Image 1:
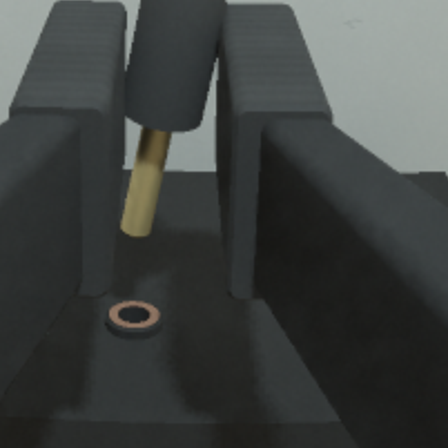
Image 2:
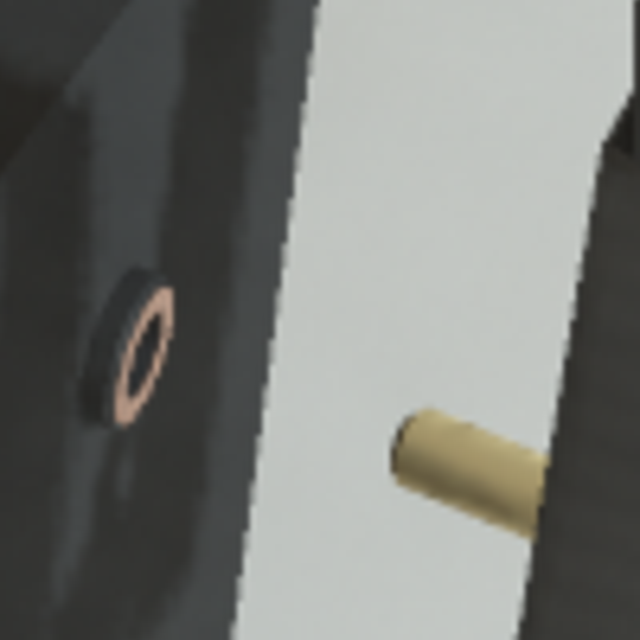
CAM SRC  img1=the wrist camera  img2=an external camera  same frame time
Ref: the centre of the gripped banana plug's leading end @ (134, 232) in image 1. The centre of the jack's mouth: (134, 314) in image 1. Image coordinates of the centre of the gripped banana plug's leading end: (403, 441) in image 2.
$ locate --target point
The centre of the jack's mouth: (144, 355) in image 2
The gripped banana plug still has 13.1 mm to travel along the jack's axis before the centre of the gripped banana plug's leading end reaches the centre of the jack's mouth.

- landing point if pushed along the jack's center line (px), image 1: (132, 314)
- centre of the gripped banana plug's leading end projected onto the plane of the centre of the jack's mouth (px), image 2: (146, 352)
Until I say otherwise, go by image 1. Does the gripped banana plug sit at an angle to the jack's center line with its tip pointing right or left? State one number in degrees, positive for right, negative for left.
-9
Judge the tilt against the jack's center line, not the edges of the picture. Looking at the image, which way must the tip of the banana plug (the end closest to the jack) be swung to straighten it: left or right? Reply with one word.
right
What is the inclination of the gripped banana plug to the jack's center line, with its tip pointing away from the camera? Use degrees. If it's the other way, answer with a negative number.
4
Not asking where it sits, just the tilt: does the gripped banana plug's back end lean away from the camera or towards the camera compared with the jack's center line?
towards
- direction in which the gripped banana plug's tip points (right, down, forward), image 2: [-0.82, -0.31, 0.48]
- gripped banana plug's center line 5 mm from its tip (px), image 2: (498, 481)
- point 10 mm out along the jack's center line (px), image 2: (339, 422)
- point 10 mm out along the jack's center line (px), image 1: (135, 252)
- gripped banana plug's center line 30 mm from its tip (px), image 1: (179, 25)
